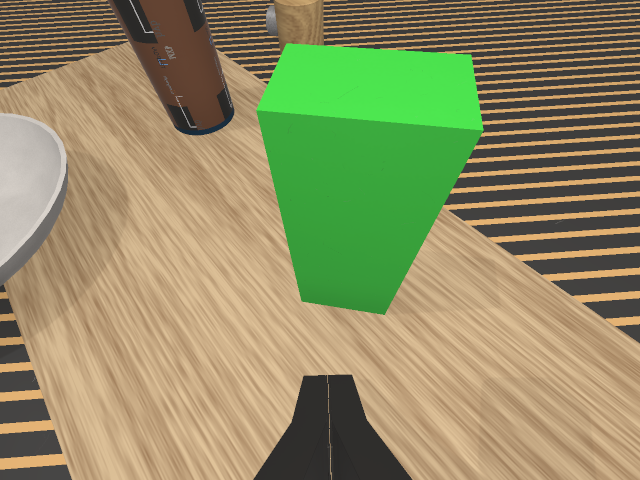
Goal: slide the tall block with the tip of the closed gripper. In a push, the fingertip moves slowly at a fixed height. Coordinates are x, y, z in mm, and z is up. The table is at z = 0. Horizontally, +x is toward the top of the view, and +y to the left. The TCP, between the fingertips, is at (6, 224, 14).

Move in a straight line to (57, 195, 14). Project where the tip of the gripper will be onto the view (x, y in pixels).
(382, 290)

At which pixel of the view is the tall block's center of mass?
(352, 226)

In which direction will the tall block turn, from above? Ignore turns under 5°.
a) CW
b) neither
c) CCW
c
